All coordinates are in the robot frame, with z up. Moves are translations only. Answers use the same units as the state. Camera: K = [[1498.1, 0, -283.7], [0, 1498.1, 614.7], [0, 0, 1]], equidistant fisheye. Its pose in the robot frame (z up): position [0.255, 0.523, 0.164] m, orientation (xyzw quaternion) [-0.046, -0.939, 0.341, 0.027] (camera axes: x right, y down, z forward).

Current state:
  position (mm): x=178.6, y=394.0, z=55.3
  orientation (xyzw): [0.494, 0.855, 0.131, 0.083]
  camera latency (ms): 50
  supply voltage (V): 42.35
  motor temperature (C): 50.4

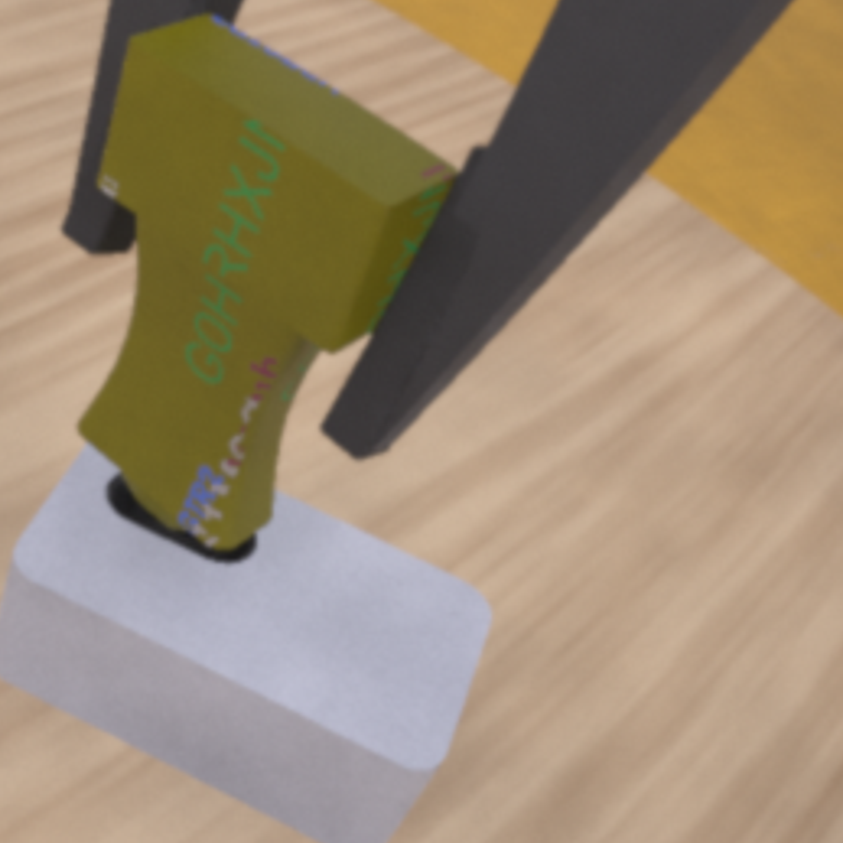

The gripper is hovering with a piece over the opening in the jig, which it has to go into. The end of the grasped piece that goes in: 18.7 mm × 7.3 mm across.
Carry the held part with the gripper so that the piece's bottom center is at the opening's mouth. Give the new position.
x=174.0, y=392.4, z=52.0

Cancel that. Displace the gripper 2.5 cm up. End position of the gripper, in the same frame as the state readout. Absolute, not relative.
x=178.6, y=394.0, z=80.3
